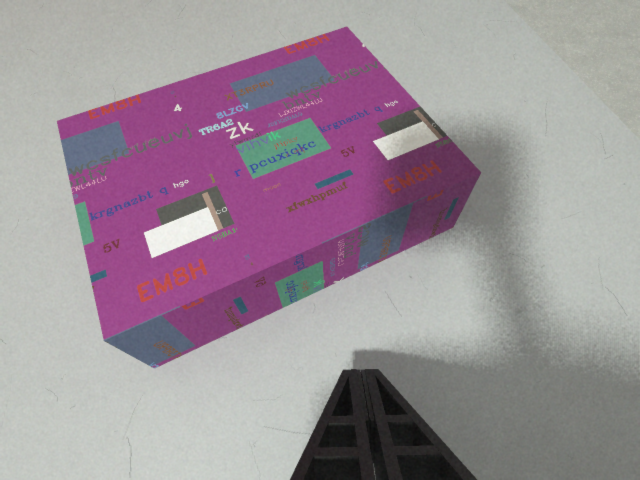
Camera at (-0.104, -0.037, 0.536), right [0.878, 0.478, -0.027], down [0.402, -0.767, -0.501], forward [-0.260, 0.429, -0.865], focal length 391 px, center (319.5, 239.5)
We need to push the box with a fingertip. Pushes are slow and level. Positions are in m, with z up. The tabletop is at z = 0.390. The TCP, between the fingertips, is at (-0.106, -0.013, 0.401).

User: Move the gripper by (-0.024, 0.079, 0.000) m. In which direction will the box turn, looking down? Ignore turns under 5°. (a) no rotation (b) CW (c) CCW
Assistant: c

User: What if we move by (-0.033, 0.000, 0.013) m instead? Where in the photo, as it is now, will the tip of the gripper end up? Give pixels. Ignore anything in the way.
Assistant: (271, 329)

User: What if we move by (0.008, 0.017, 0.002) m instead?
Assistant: (403, 351)

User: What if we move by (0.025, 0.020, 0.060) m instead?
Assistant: (536, 305)

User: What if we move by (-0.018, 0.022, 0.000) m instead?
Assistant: (343, 306)
